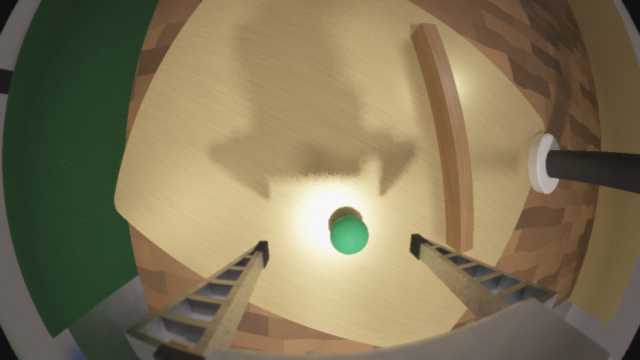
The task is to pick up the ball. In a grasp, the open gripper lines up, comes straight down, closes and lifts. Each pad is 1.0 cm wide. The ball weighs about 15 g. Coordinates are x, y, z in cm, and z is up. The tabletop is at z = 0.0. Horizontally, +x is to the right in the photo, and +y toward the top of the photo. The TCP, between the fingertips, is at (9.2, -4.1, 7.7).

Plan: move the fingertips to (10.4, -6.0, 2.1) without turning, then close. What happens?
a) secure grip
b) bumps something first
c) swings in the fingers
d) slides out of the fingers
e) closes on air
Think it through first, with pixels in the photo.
Open fingertips: (295, 243) and (395, 238)
Their height above the table: 2.1 cm
Way in: clear.
The fingers overlap it by 1.6 cm from their tips.
Width at the pads: 3.5 cm
Once gripped, the pads press on it about 10° from head-on.
Weight: about 15 g
Center of mass: (349, 235), 0.5 cm horizontally from the middle of where it's gripped
The pads can hold that.
Answer: a

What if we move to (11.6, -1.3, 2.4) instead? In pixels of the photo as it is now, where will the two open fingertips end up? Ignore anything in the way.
(308, 193) and (411, 189)

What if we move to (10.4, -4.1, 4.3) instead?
(292, 232) and (406, 226)
